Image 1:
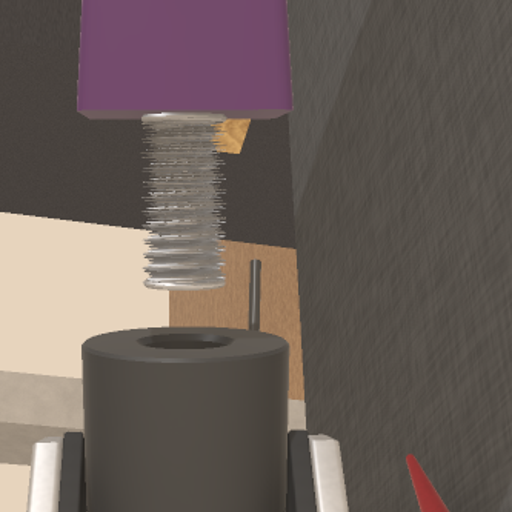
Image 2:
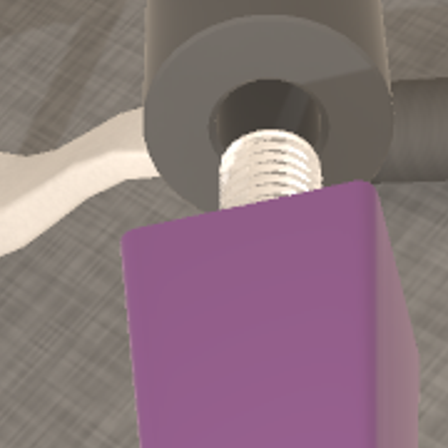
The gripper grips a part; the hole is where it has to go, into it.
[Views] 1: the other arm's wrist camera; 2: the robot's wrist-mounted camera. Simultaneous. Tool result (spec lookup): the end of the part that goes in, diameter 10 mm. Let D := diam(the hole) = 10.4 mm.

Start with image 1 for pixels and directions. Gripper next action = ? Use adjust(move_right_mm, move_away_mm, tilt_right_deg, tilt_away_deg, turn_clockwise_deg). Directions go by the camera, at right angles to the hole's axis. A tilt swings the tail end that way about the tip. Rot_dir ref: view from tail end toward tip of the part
adjust(0.1, 0.0, 0, 0, 0)
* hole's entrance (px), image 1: (185,341)
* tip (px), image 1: (184,286)
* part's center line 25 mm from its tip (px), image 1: (183,58)
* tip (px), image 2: (270,170)
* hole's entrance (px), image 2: (268,129)
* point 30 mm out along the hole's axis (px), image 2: (277,339)
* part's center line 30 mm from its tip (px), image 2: (279,390)
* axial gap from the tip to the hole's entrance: 6 mm
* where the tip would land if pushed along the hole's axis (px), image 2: (268,128)
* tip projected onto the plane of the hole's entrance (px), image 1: (184,341)
